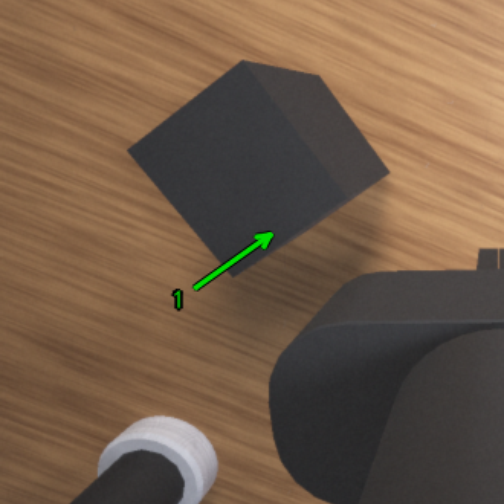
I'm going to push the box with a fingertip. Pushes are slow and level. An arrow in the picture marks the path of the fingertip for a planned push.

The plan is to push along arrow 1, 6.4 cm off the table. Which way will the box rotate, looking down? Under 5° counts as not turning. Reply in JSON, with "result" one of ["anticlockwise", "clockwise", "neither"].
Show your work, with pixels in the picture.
The push goes from (195, 287) to (270, 234).
In the picture, it goes mostly right.
The center of mass is at (281, 163). Projected to the push's height, it's at (261, 168).
The push's line passes below the center of mass.
Pushing right, below the center of mass, turns it counterclockwise.
Answer: {"result": "anticlockwise"}
